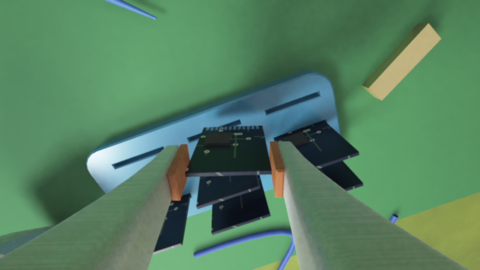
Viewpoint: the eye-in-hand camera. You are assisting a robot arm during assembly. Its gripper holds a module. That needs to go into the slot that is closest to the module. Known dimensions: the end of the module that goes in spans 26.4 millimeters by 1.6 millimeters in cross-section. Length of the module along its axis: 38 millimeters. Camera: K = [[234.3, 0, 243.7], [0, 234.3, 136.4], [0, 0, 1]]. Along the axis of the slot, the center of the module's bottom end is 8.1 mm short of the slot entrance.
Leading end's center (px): x=233, y=127
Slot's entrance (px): x=214, y=131
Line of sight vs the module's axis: 21.7°
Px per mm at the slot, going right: 2.1
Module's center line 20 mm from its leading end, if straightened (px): x=236, y=148
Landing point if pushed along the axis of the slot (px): x=232, y=121
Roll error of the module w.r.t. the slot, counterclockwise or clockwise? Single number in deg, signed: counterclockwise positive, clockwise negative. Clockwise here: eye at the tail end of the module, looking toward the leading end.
-17.0
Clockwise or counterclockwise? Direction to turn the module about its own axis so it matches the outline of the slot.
Counterclockwise
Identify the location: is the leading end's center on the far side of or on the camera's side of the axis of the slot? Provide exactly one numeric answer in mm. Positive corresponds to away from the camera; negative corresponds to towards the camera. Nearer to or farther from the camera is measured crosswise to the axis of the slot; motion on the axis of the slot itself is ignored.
-4.8
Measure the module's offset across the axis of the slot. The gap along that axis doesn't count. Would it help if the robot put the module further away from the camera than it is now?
Yes
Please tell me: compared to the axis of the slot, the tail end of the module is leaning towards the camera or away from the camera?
Towards
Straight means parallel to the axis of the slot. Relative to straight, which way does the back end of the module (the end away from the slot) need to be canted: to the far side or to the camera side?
Far side
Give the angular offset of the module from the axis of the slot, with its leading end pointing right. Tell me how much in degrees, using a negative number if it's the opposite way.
5.3
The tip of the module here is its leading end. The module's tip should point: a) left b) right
a
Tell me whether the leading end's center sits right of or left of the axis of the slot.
Right
